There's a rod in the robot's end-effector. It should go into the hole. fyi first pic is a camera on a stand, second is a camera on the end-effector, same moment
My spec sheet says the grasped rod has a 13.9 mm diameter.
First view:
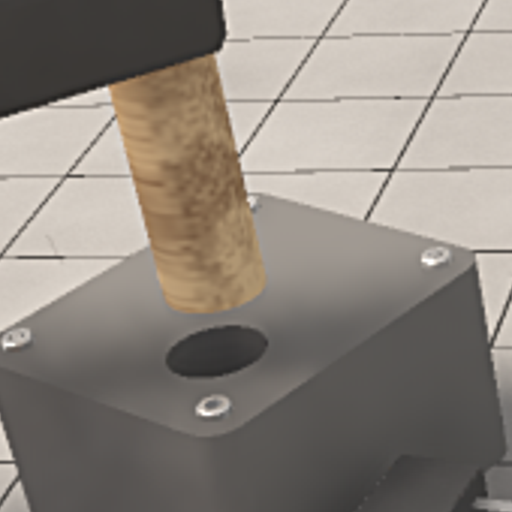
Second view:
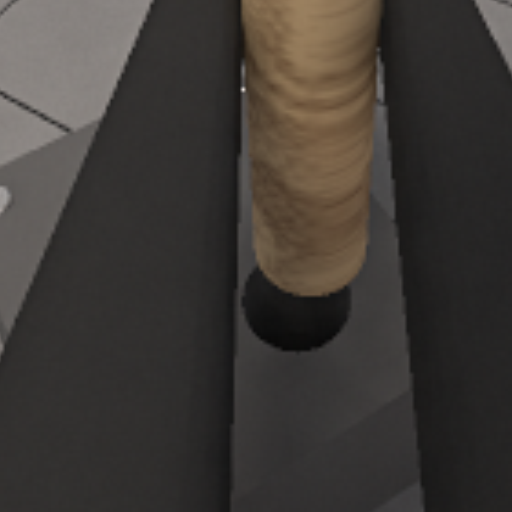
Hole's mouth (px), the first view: x=216, y=351
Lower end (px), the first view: x=215, y=287
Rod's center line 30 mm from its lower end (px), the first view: x=164, y=81
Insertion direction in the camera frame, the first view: [0.08, 0.81, 0.58]
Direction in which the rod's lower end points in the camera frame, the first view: [0.08, 0.81, 0.58]
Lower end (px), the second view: x=310, y=244
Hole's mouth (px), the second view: x=296, y=299
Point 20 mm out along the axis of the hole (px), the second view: x=295, y=214
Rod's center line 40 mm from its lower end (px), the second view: x=311, y=34
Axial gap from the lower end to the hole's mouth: 10 mm
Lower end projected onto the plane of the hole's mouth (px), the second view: x=310, y=286
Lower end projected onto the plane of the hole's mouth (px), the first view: x=232, y=353
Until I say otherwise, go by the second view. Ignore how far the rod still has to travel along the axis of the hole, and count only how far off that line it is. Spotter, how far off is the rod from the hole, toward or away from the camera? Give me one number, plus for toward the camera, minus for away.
-2 mm
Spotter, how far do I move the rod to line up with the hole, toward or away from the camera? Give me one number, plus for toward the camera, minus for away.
+2 mm
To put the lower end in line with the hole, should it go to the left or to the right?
Left
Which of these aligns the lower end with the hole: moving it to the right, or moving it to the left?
Left
